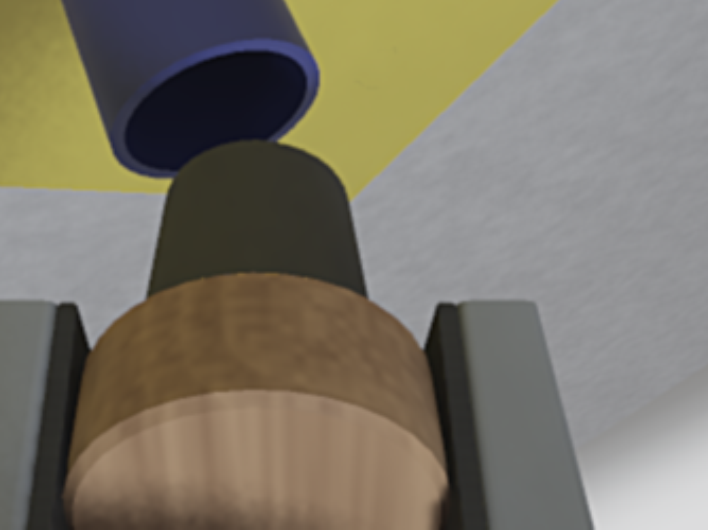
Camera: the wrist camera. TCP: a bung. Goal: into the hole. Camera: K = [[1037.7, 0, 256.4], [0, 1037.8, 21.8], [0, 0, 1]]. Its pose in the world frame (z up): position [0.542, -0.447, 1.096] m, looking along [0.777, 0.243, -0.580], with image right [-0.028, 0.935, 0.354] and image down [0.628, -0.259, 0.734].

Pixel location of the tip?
[256, 211]
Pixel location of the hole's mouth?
[217, 113]
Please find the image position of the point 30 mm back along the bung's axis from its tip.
[256, 426]
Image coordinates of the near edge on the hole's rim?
[196, 62]
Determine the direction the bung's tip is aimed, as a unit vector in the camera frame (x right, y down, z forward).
[0.00, -0.55, 0.83]
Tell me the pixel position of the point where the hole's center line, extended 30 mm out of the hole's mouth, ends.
[304, 317]
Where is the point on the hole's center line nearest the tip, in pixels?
[260, 214]
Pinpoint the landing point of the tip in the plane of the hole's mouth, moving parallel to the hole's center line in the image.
[214, 110]
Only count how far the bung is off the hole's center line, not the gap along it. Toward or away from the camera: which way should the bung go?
Away from the camera
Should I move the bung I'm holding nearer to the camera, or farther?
I should move it farther.
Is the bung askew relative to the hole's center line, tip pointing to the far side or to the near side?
Far side
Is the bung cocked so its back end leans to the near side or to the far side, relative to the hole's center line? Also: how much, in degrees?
Near side, 22 degrees
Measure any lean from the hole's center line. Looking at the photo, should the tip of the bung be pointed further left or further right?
It should be pointed further left.
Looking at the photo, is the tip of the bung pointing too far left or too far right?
It's pointing too far right.
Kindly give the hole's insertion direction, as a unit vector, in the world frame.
[0.00, 0.00, -1.00]
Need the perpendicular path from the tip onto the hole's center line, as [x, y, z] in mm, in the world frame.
[1.1, 0.5, 0.0]
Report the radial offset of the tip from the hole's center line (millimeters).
1 mm
